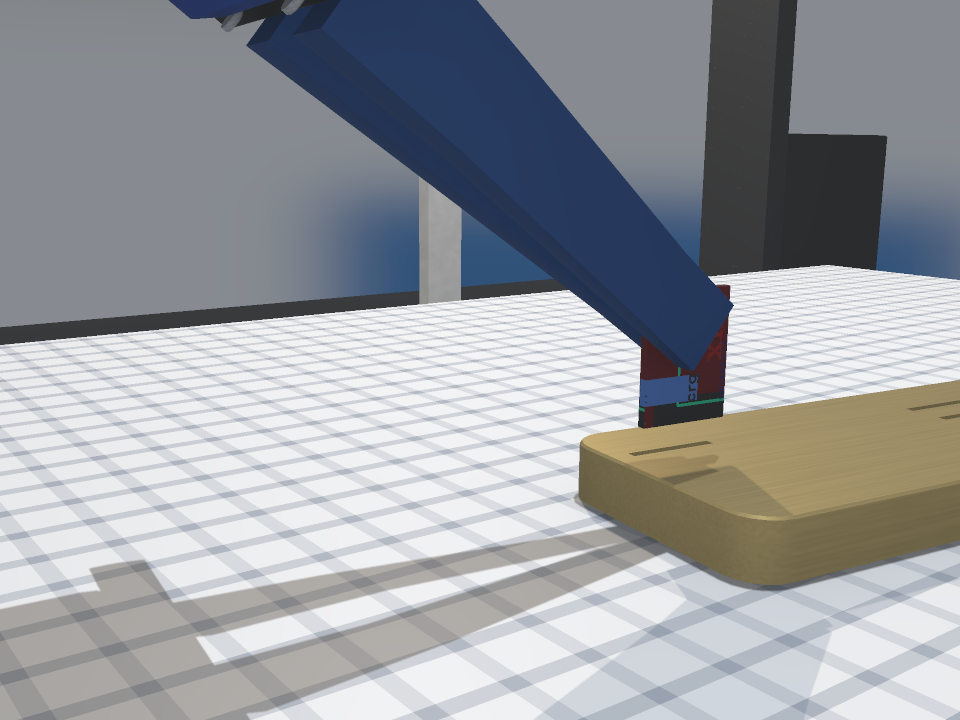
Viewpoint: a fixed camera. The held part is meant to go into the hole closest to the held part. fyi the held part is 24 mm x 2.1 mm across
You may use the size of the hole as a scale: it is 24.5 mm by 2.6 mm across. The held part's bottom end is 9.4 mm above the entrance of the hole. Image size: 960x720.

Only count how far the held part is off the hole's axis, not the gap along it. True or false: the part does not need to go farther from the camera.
False
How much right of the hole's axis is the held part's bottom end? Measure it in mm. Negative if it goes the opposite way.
2
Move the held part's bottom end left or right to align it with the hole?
Left
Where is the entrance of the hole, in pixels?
(671, 448)
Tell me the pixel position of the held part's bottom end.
(681, 421)
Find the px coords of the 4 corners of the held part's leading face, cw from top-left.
(638, 427), (716, 415), (722, 417), (643, 429)
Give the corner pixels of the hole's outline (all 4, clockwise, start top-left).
(628, 453), (706, 440), (713, 443), (634, 456)
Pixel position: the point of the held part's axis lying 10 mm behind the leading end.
(683, 380)
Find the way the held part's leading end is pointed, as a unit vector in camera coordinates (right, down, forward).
[-0.01, 0.98, 0.20]
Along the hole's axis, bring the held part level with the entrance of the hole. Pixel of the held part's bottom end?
(679, 460)
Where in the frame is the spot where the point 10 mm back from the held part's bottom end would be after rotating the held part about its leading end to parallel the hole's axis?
(683, 380)
